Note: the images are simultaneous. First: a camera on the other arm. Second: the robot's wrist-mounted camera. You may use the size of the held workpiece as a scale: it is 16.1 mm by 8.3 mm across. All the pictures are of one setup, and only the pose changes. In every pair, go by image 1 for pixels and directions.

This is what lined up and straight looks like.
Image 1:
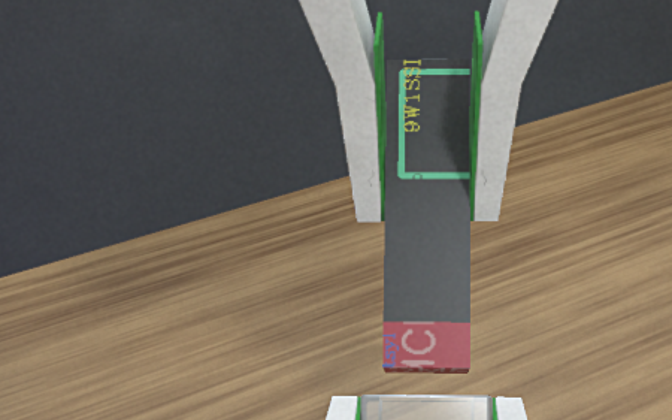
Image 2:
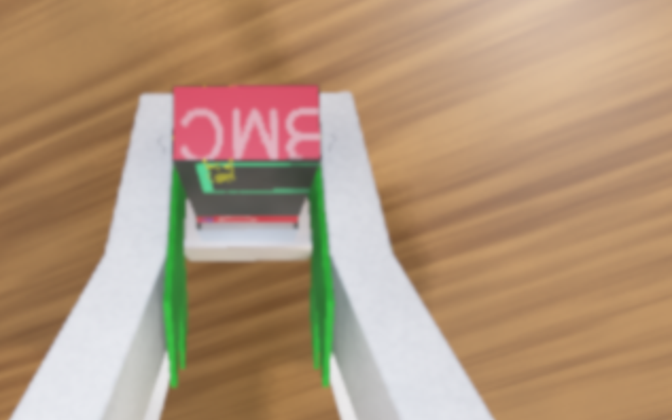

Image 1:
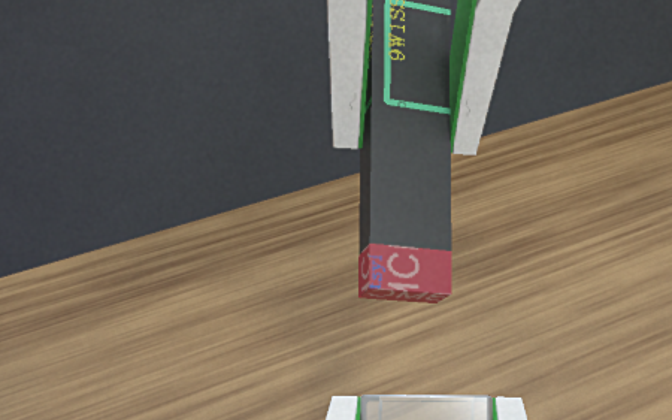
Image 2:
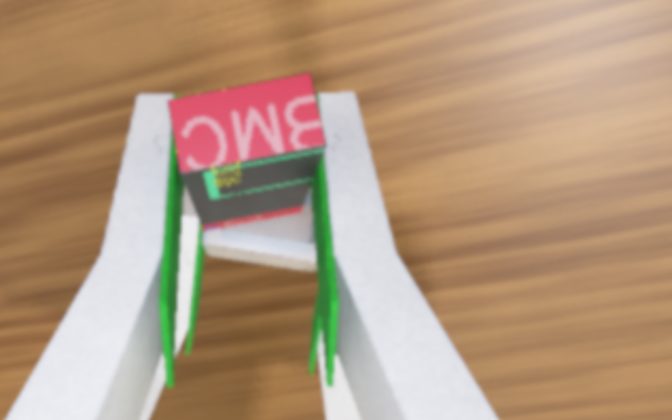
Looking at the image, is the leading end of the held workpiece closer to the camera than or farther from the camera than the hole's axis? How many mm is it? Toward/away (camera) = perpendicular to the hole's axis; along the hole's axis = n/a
0.5 mm closer
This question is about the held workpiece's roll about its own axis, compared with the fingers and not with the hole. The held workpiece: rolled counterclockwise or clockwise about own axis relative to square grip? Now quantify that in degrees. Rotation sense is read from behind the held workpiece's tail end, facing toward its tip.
11° counterclockwise
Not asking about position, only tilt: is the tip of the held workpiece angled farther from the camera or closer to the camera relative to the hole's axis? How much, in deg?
0°
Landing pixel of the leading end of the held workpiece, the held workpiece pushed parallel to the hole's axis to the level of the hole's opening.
(403, 398)
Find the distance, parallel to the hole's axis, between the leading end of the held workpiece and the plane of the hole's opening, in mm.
19.5 mm

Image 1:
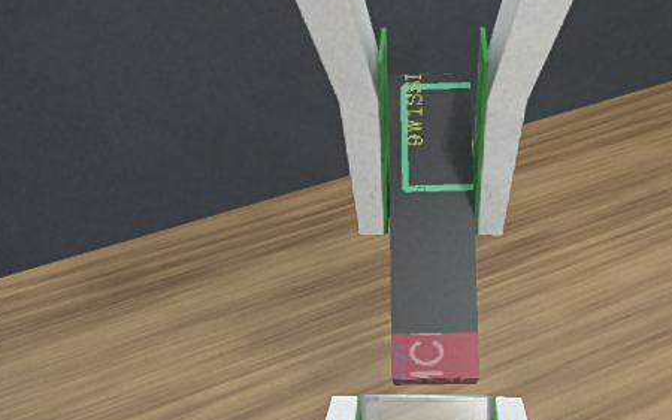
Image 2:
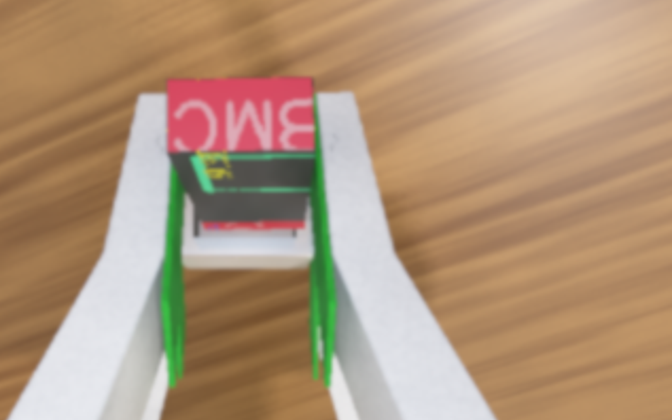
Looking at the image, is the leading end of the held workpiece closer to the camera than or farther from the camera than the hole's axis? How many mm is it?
0.3 mm farther
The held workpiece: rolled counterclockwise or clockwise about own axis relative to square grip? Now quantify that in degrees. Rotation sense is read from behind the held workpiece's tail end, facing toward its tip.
0°
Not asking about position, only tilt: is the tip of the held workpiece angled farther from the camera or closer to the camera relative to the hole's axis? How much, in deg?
2° closer
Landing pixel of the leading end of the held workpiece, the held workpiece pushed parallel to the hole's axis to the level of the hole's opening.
(435, 398)
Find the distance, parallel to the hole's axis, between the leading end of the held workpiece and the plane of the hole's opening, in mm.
3.2 mm
